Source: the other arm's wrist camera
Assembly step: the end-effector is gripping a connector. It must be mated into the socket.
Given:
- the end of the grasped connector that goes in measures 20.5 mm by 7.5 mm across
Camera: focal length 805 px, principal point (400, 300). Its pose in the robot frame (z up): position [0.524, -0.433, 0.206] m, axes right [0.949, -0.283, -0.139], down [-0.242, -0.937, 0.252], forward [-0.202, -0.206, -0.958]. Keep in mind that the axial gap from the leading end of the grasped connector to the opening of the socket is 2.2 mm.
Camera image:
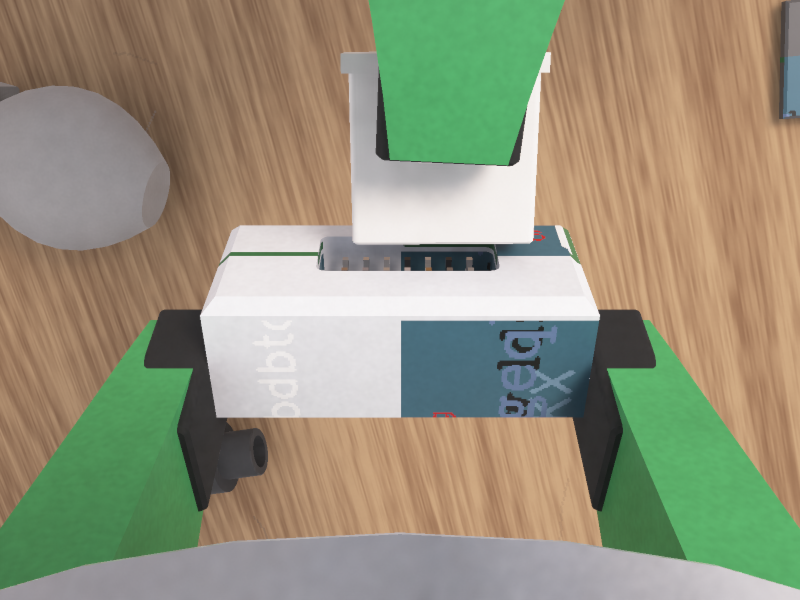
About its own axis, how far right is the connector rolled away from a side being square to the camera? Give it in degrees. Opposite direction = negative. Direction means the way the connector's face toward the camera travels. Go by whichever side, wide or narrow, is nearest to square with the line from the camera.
3

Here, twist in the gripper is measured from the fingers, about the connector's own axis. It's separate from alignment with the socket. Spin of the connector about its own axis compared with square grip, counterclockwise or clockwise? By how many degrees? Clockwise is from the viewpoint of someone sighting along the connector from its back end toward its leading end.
0°

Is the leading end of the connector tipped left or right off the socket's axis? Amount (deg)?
Right, 1°

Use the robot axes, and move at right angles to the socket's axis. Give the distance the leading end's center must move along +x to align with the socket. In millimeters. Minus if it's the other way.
-3.8

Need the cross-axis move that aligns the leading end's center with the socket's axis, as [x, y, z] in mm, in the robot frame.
[-3.8, 1.1, 0.5]

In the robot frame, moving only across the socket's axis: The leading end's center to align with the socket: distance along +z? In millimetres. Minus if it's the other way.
0.5

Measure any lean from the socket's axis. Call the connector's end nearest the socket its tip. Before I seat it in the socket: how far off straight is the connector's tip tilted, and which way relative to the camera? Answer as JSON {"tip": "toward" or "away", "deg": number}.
{"tip": "toward", "deg": 15}

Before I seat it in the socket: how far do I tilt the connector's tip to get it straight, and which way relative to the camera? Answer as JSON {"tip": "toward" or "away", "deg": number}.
{"tip": "away", "deg": 15}

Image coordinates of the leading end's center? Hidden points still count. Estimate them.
(441, 236)

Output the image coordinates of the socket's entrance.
(407, 252)

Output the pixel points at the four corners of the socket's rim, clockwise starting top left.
(321, 236), (493, 236), (500, 270), (315, 270)

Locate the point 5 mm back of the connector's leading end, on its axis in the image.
(442, 194)

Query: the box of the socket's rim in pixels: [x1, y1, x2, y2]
[315, 236, 500, 270]

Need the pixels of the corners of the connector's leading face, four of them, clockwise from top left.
(355, 229), (524, 228), (534, 244), (352, 245)

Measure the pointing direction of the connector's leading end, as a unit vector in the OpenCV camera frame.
[0.01, 0.95, 0.32]

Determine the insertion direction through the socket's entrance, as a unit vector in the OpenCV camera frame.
[0.00, 0.84, 0.55]

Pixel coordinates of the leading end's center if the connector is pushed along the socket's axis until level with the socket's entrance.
(441, 253)
